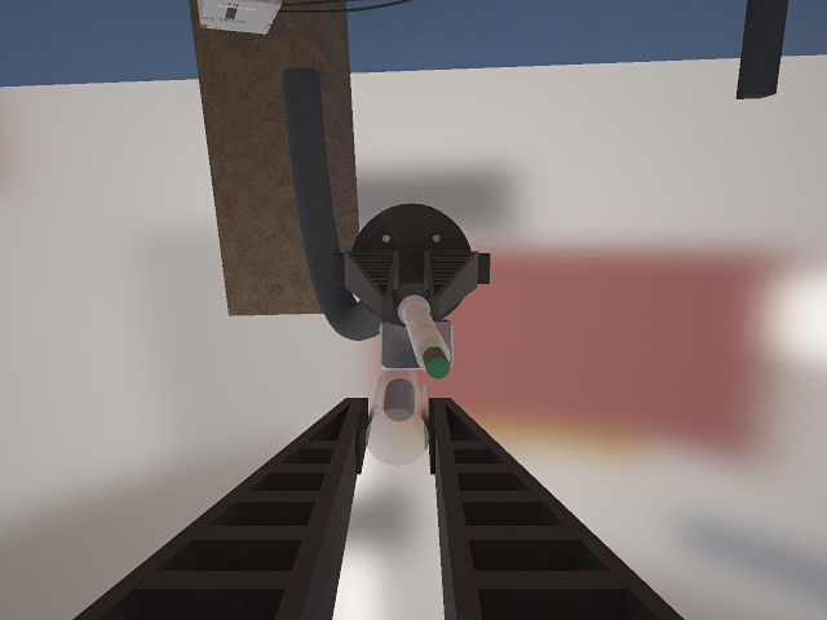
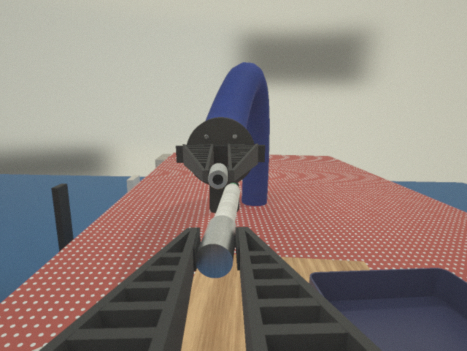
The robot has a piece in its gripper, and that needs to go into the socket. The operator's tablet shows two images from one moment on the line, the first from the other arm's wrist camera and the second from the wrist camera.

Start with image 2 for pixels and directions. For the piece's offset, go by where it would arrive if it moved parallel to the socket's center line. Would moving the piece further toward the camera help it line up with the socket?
Yes
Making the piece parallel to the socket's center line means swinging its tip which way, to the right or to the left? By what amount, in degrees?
Left, 6°
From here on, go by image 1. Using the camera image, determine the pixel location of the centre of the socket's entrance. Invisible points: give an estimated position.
(400, 392)
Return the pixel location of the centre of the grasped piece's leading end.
(438, 368)
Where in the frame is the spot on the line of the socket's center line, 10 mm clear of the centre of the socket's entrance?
(401, 378)
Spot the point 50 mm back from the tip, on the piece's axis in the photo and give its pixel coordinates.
(419, 323)
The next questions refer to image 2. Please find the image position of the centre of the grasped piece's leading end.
(233, 187)
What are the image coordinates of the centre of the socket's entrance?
(217, 179)
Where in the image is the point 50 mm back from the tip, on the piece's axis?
(226, 213)
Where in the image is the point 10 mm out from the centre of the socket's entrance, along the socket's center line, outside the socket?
(217, 183)
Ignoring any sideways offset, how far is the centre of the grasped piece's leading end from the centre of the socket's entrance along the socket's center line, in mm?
9.4 mm
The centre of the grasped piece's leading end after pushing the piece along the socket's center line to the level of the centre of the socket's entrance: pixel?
(232, 184)
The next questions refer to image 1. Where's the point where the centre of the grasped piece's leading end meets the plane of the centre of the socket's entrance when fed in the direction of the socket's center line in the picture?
(440, 380)
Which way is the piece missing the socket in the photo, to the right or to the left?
It's missing it to the right.
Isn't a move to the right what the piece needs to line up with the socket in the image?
No
